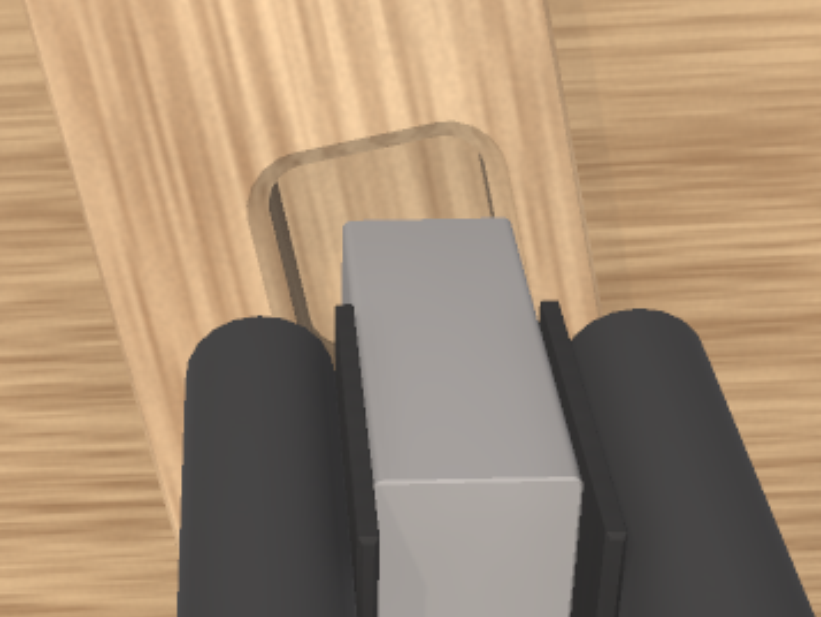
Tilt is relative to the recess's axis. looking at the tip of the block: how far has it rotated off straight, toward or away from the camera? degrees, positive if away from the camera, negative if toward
-9°
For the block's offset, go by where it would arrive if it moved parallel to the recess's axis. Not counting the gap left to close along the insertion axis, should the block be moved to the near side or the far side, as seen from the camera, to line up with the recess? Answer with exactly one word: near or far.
far
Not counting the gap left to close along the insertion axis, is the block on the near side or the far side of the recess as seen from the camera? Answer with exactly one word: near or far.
near
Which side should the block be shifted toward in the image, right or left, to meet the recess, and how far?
Left, 2.1 mm
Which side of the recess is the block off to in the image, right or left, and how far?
Right, 2.1 mm
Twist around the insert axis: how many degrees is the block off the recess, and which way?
12°, clockwise
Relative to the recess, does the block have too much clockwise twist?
Yes.
